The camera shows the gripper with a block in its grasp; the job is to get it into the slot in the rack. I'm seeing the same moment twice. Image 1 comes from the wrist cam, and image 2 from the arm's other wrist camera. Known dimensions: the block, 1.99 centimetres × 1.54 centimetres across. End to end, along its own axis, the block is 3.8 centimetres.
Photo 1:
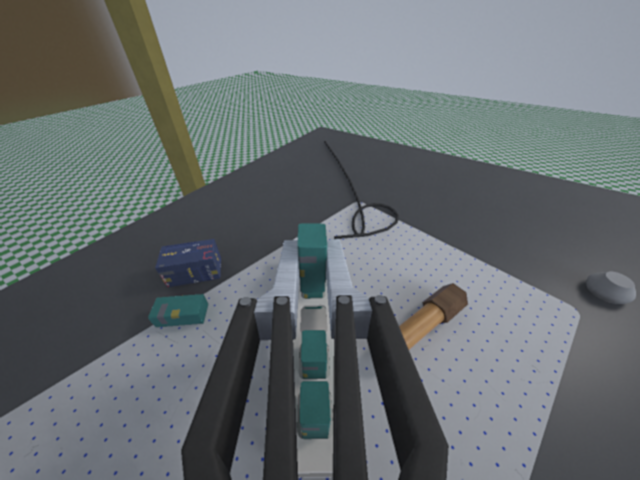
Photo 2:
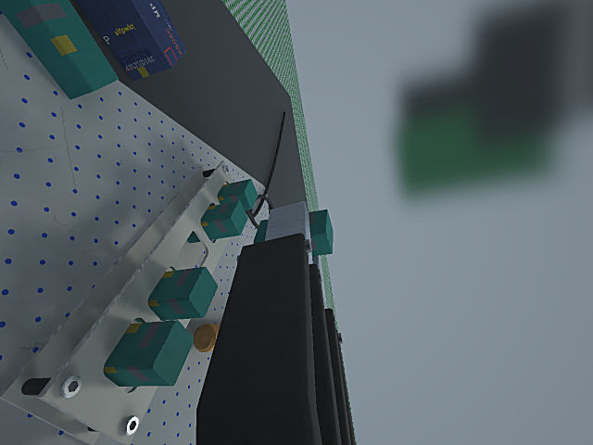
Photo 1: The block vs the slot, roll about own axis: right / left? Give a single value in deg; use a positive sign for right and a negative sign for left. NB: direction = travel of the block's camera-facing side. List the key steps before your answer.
Across its tip, its midline runs from (300, 280) to (324, 280)
Matched to the slot, that would run from (300, 280) to (324, 280)
So it's rolled about 0°
Answer: 0
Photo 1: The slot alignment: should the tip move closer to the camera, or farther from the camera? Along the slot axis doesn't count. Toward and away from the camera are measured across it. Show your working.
Photo 1: tip at (312, 280), slot at (313, 318)
Photo 2: tip at (262, 241), slot at (194, 253)
Let g be the gap along the axis, d the offset away from photo 1's camera, and s the offset to the right in photo 1
s ≈ -0.3 mm
In photo 1 it looks 23.5 mm out along the axis: 0.52 g + 0.85 d = 23.5
In photo 2 it looks 34.9 mm out along the axis: 0.81 g + 0.46 d + 0.36 s = 34.9
Solving: g = 42.2 mm, d = 1.8 mm
Answer: Closer
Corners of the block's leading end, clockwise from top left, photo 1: (300, 268), (324, 268), (325, 292), (300, 293)
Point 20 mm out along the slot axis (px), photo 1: (313, 302)
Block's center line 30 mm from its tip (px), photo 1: (312, 245)
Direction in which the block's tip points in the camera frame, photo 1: [0.00, 0.74, 0.67]
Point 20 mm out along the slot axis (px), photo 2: (225, 248)
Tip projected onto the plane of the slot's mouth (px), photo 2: (195, 251)
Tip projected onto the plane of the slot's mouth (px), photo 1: (313, 316)
